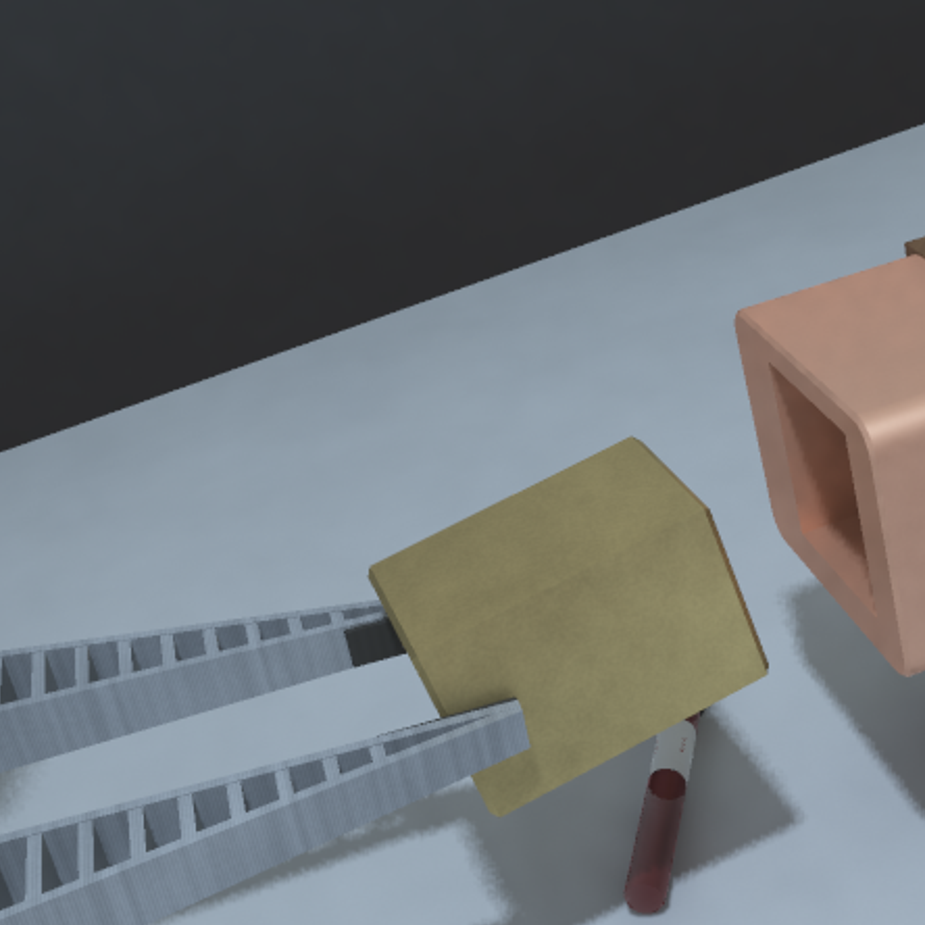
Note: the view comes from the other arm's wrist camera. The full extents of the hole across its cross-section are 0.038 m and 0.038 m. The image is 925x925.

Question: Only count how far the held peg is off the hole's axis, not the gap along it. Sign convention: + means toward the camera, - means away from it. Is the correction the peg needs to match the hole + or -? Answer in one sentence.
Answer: The correction is +.
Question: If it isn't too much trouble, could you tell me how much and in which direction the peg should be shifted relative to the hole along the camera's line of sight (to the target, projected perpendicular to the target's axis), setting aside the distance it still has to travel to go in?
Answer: 3 mm toward the camera
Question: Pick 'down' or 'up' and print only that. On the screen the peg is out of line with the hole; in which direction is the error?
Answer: down
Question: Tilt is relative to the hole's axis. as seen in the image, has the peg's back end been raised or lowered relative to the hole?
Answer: it's been lowered.
